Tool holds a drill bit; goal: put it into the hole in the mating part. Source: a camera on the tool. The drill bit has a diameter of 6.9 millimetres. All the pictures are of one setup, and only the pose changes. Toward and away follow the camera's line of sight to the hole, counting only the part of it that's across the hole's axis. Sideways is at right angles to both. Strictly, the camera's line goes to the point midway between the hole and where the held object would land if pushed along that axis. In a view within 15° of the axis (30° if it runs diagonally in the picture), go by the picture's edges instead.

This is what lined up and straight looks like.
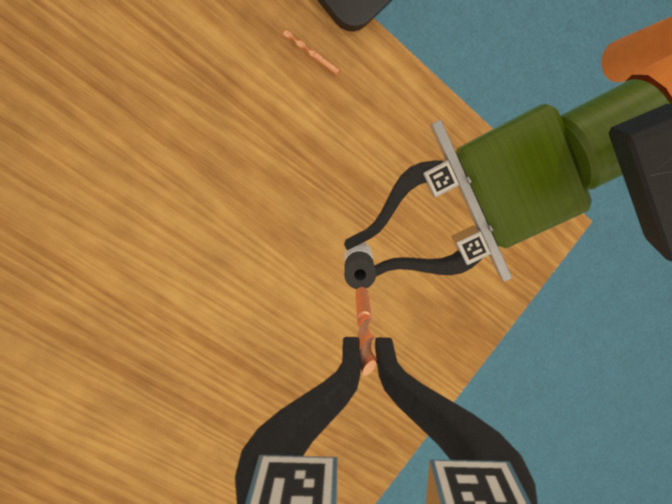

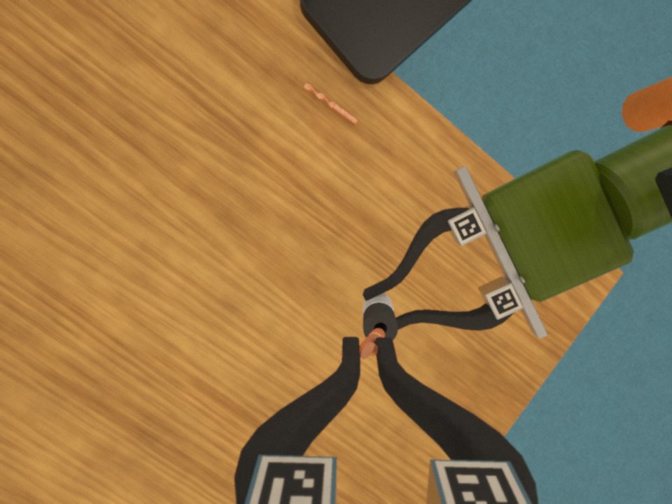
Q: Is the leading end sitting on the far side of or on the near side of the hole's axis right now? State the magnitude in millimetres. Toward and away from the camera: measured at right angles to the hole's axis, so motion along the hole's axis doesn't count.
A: 0.3 mm to the near side
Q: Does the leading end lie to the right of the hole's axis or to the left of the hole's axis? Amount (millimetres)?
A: 1.5 mm left
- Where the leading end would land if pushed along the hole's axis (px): (377, 328)
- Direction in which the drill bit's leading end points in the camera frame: [0.16, 0.13, 0.98]

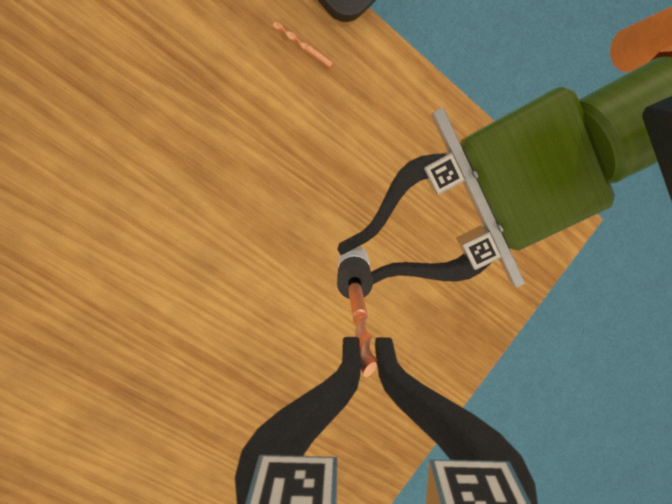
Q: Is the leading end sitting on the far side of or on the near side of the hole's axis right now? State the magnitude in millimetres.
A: 1.8 mm to the far side
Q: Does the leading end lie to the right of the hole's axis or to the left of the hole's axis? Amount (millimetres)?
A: 0.1 mm left
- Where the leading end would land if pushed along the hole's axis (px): (354, 286)
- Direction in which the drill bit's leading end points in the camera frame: [-0.03, -0.31, 0.95]

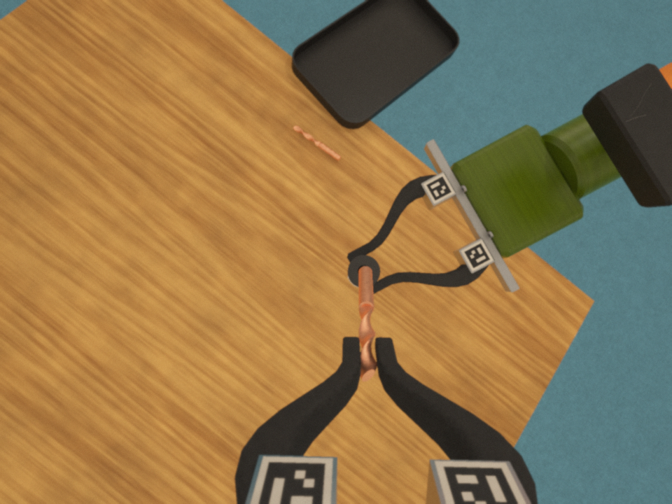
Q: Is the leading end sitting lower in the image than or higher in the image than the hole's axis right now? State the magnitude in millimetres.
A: 1.2 mm lower
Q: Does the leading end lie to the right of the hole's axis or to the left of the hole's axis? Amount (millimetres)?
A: 0.6 mm left
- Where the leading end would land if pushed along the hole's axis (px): (363, 273)
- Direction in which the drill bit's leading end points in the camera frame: [0.05, -0.47, 0.88]

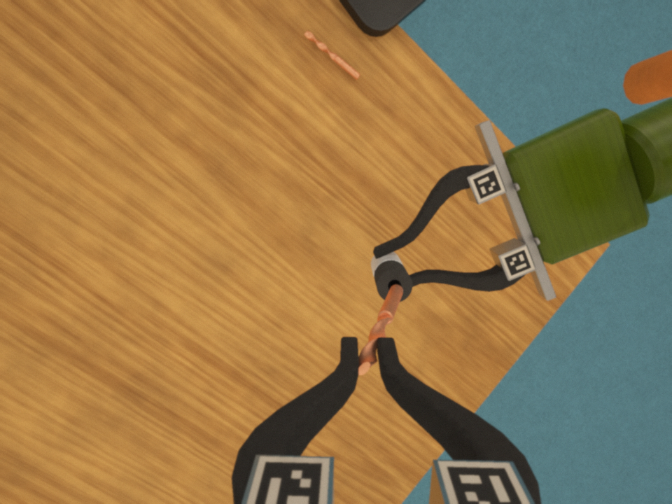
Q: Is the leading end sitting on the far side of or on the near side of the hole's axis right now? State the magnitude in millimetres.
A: 0.0 mm
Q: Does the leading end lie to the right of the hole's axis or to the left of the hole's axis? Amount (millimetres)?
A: 0.2 mm right
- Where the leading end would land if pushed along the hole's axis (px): (395, 285)
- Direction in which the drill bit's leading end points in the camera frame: [0.31, -0.29, 0.91]

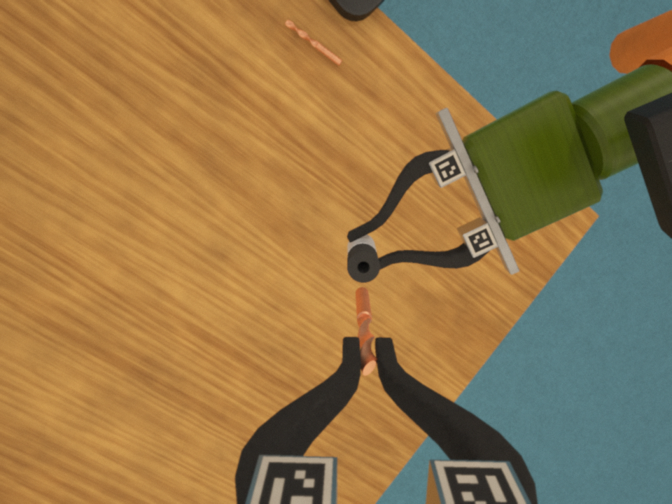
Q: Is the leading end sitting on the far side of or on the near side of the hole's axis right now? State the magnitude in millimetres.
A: 5.8 mm to the far side
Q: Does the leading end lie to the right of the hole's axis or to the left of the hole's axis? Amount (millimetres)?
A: 2.2 mm left
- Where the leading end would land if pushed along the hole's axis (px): (360, 277)
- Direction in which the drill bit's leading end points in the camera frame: [0.03, -0.27, 0.96]

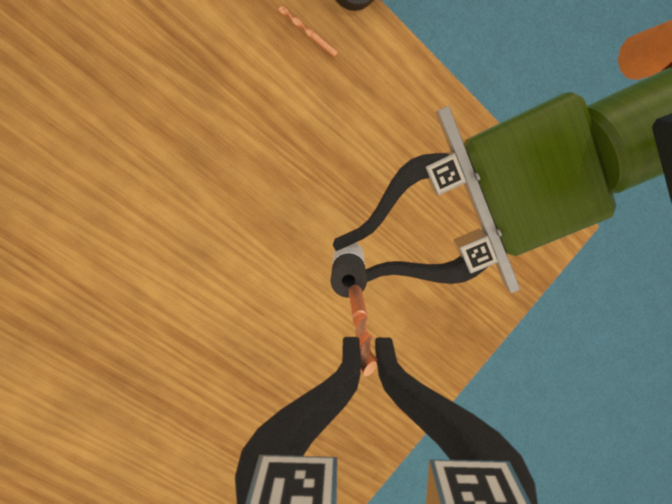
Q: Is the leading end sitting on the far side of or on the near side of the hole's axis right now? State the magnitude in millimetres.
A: 5.4 mm to the far side
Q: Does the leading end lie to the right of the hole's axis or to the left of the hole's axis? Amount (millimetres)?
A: 3.2 mm right
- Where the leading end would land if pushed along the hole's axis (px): (355, 290)
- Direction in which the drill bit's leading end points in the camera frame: [-0.03, -0.29, 0.96]

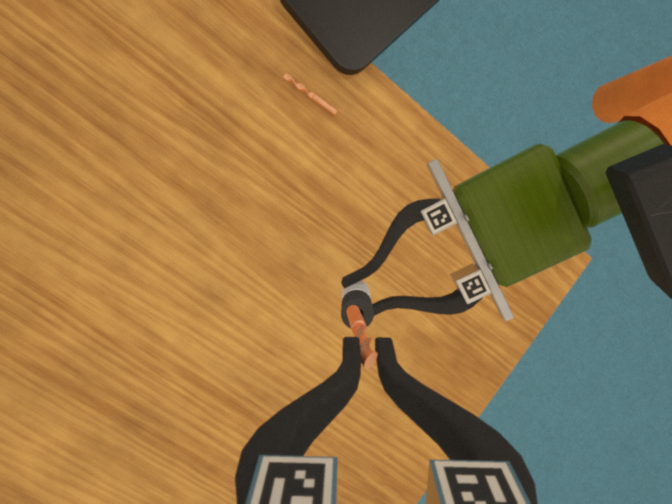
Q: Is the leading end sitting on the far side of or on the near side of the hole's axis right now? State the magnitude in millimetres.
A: 8.5 mm to the near side
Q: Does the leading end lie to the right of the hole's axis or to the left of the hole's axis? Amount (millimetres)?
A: 2.3 mm left
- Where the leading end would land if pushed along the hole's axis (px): (352, 300)
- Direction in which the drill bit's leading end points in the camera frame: [-0.04, -0.09, 1.00]
